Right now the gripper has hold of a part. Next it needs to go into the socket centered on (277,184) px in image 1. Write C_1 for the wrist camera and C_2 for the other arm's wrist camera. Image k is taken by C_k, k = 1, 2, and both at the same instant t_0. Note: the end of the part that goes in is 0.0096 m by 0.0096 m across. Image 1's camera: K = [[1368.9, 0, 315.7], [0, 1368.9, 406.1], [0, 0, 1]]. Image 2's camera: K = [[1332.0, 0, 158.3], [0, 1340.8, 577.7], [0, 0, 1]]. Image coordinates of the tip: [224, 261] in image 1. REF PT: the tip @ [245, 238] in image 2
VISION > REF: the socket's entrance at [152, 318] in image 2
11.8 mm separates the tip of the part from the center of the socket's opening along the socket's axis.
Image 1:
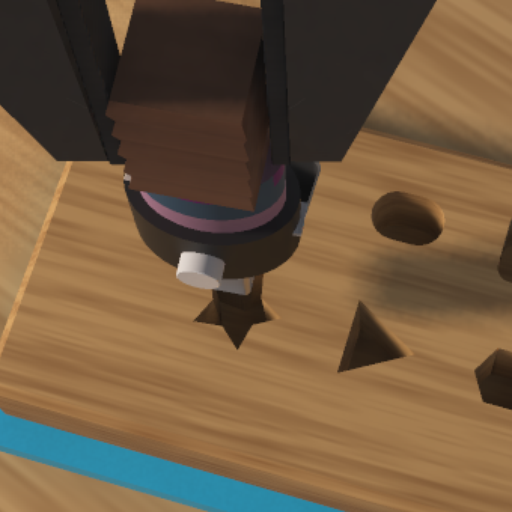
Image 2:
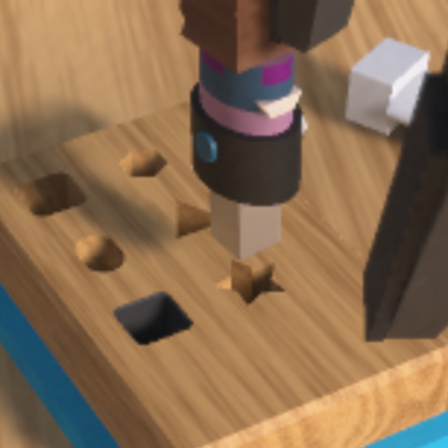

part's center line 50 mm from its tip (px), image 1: [196, 96]
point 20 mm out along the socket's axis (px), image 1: [267, 126]
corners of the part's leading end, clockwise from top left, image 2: [210, 235], [250, 217], [280, 241], [240, 260]
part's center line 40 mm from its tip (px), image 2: [245, 27]
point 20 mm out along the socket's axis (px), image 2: [150, 228]
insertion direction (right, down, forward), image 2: [0.01, 0.62, 0.79]
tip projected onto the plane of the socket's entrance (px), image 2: [243, 289]
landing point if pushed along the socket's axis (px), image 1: [232, 288]
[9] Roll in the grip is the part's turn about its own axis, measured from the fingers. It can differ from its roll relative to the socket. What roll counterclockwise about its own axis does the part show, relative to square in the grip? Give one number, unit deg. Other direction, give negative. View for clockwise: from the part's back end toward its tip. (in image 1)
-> -11
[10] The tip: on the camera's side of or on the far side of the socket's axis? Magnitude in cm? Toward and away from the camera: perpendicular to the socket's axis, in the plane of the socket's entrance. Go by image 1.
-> camera's side, 1.55 cm
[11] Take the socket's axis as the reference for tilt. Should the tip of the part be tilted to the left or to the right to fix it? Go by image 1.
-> The tip should be tilted to the right.
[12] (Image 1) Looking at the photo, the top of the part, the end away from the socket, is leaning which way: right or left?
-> right
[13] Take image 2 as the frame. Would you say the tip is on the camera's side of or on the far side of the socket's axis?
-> far side
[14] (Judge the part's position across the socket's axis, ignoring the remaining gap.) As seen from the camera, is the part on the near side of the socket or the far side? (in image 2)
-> far
